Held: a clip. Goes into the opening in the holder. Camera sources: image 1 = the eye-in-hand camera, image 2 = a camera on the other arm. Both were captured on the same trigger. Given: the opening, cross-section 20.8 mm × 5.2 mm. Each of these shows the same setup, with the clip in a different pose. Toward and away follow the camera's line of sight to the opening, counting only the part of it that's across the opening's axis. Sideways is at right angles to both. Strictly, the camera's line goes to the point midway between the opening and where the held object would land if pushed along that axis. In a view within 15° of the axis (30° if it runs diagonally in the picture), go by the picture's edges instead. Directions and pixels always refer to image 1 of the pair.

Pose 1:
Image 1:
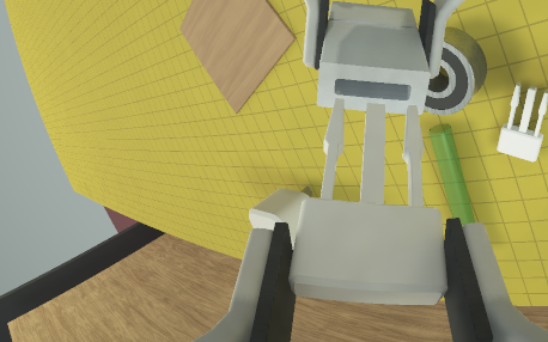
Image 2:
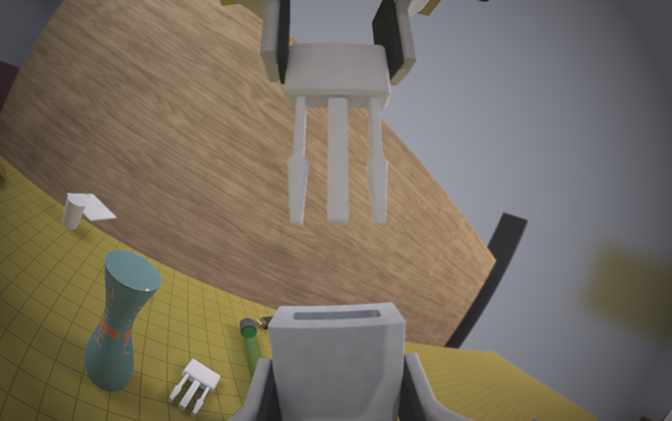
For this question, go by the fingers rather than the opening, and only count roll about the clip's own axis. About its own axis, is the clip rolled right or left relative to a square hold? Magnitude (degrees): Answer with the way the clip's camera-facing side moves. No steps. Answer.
Right, 6.1°

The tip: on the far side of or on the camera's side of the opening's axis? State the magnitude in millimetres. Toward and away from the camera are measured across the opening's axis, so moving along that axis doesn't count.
Camera's side, 8.6 mm

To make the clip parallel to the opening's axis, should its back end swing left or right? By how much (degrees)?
Right, 3.1°

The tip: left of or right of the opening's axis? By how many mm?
Right, 0.4 mm
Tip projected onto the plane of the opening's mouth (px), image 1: (373, 62)
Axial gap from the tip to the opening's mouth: 21.7 mm

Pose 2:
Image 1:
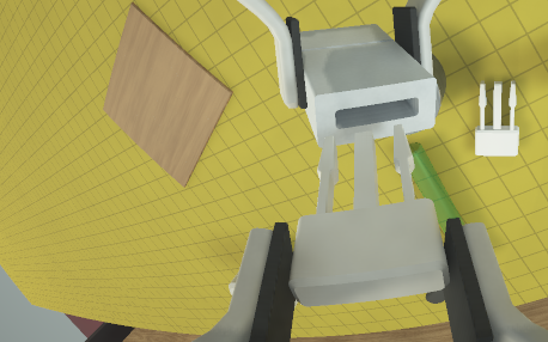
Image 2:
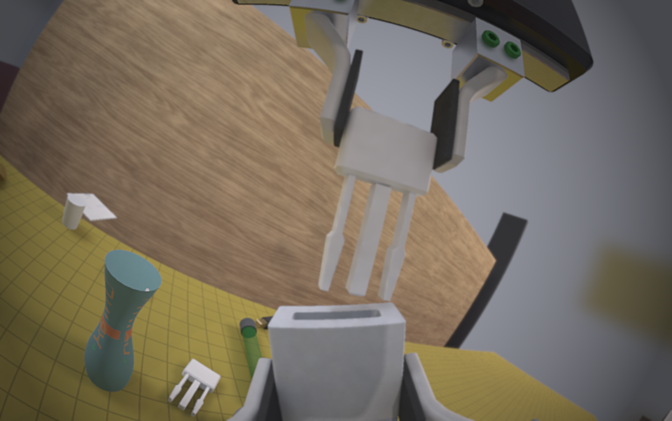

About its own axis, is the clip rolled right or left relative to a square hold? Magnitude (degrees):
Left, 9.7°

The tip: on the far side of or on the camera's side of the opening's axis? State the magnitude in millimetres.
Far side, 1.2 mm

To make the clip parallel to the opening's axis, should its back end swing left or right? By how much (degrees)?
Right, 14.2°

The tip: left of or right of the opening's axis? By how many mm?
Left, 5.7 mm
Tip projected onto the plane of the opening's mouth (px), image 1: (359, 129)
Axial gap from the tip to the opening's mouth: 4.3 mm

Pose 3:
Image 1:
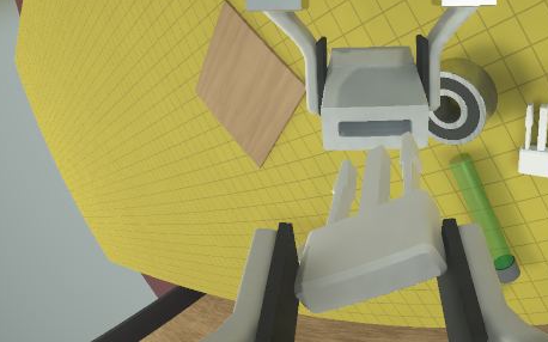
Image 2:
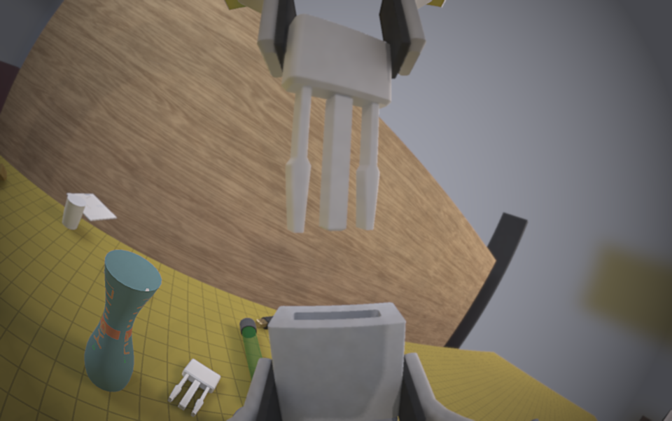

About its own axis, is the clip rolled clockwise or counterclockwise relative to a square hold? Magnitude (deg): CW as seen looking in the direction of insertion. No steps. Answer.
Counterclockwise, 27.6°

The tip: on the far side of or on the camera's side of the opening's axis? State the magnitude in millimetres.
Camera's side, 5.6 mm

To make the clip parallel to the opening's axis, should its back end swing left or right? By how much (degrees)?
Right, 4.4°

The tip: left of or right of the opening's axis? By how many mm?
Right, 0.5 mm
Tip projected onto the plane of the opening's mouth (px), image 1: (376, 111)
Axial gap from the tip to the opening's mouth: 20.6 mm

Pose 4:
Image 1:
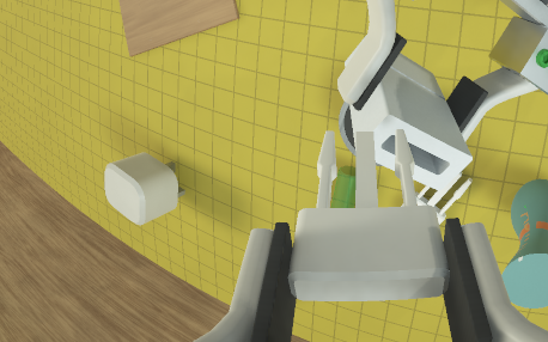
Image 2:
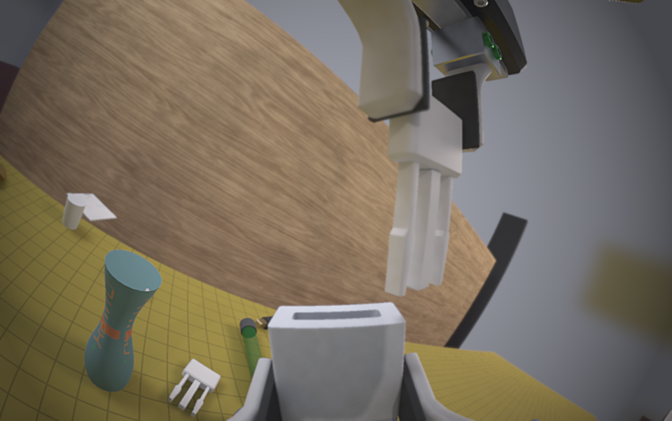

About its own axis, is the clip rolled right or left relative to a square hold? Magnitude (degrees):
0.0°

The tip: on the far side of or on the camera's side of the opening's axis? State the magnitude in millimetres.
Camera's side, 15.0 mm

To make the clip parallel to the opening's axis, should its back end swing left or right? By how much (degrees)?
Right, 3.6°

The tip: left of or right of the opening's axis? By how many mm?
Left, 11.2 mm
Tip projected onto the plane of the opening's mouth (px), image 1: (362, 122)
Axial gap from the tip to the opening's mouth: 6.0 mm

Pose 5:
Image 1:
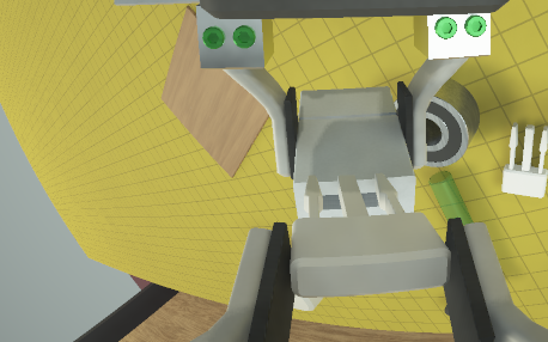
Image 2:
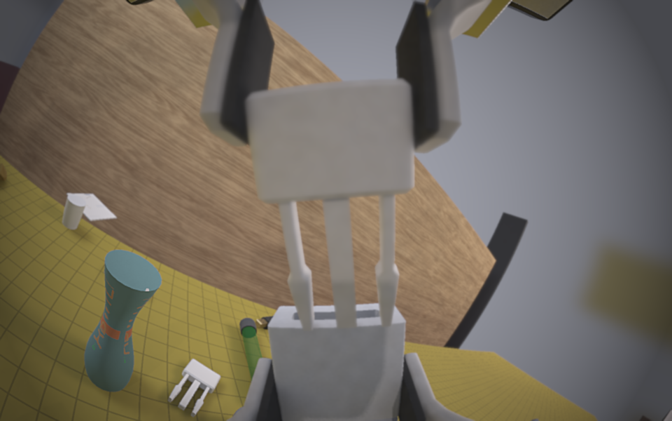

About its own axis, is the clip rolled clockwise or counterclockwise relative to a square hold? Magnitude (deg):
Clockwise, 1.1°

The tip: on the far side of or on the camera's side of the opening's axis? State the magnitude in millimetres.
Camera's side, 7.6 mm

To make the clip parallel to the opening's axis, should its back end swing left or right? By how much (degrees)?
Left, 3.9°

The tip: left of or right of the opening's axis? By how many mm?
Left, 1.9 mm
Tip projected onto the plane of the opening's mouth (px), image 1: (345, 179)
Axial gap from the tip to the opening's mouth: 1.3 mm
